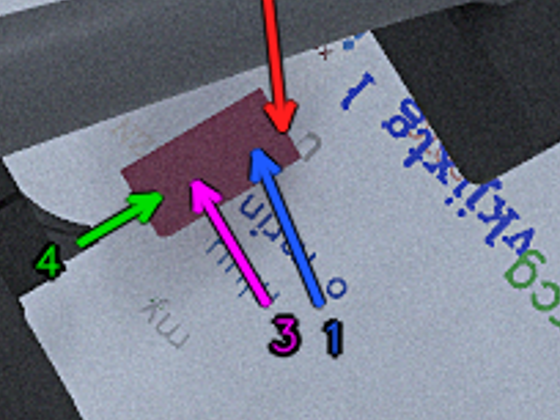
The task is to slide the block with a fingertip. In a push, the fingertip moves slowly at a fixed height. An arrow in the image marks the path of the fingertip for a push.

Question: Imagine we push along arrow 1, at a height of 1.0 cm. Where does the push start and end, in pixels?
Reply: From (319, 302) to (257, 154)

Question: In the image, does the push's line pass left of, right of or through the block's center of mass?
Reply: Right of it

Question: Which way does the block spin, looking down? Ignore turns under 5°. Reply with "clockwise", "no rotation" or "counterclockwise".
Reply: counterclockwise
